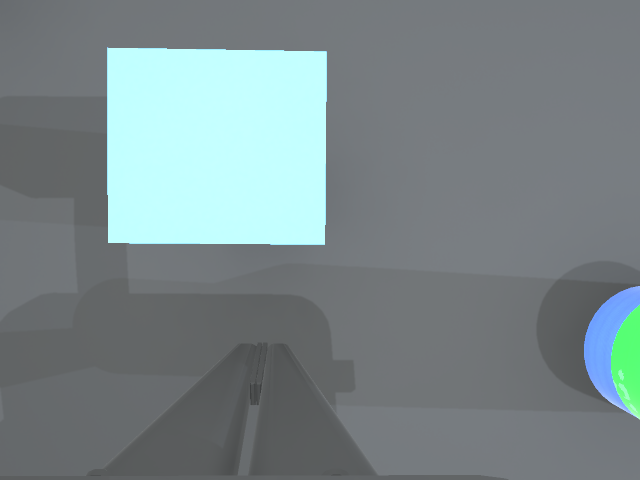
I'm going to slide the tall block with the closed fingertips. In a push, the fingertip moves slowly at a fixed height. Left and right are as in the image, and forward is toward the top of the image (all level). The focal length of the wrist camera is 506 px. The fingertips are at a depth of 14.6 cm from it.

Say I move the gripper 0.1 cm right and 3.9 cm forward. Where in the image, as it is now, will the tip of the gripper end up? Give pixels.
[264, 215]

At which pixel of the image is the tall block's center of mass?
[253, 179]

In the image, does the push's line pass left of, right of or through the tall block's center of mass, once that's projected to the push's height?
Through it

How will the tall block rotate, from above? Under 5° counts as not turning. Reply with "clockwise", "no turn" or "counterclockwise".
no turn

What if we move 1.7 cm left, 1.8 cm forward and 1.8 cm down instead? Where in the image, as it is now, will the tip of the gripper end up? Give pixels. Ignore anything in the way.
[215, 284]
